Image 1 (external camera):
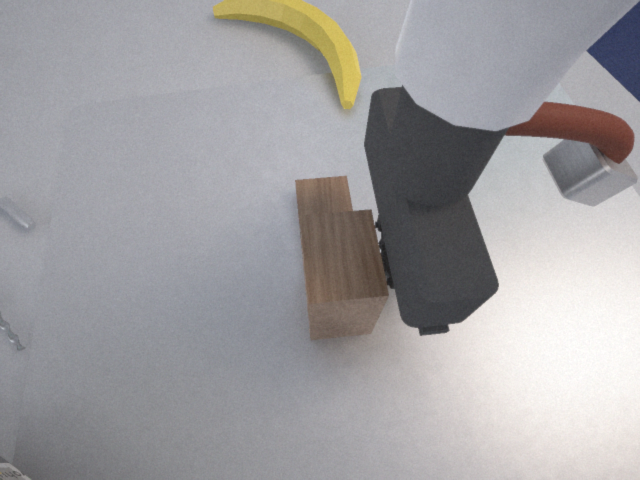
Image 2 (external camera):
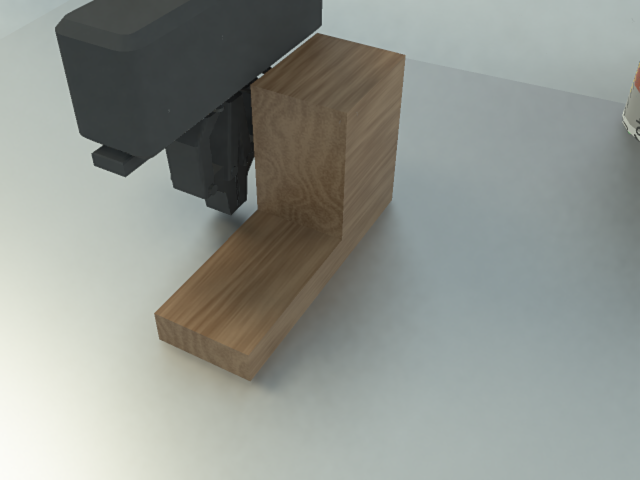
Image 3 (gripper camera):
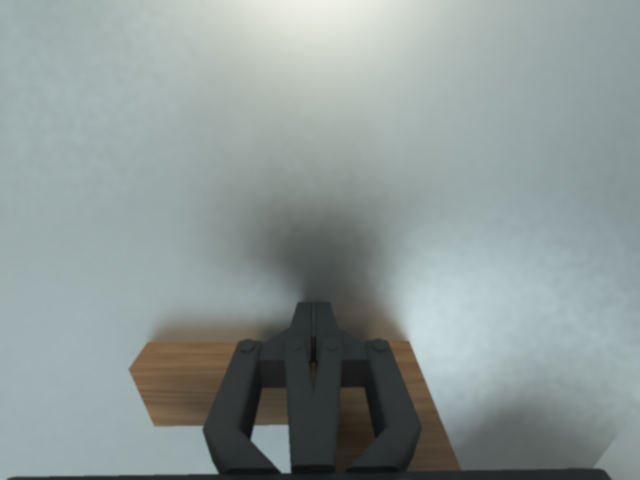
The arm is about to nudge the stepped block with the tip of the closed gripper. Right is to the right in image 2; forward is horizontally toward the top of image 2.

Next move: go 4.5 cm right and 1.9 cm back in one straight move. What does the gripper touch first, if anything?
The stepped block
